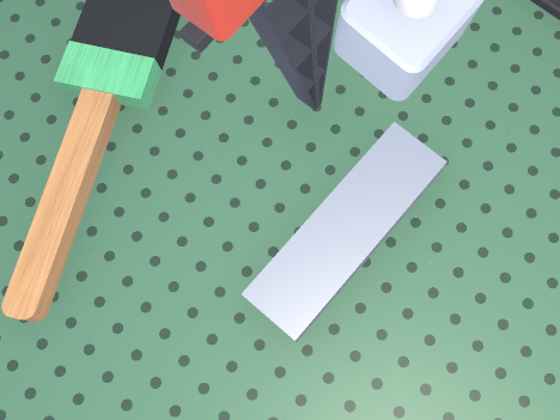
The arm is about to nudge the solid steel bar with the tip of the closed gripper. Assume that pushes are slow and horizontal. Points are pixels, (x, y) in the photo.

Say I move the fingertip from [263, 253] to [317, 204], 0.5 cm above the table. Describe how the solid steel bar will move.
It slides along with almost no turn.
